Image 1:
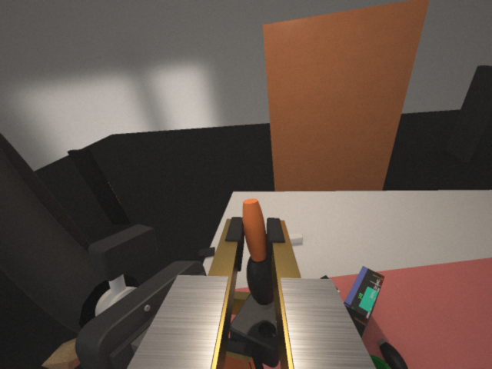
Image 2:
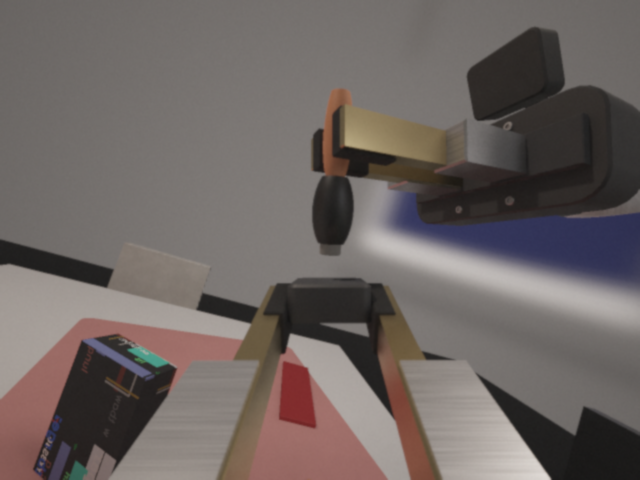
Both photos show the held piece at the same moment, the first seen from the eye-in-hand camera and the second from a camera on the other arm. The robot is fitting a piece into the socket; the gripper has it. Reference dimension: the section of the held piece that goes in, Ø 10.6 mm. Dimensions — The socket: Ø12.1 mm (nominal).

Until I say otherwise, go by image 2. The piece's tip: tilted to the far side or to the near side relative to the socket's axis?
far side
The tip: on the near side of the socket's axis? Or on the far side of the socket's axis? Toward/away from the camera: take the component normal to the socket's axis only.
near side
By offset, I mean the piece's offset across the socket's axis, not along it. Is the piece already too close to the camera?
Yes
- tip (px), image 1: (265, 304)
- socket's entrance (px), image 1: (267, 329)
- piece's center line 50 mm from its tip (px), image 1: (256, 239)
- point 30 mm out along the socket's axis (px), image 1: (269, 292)
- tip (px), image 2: (329, 254)
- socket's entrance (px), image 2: (344, 279)
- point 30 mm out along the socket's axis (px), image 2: (344, 220)
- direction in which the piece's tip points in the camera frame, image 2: [-0.07, 0.99, 0.10]
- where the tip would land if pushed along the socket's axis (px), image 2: (329, 280)
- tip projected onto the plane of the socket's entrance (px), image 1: (265, 318)
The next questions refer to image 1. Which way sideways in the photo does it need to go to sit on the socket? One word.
right
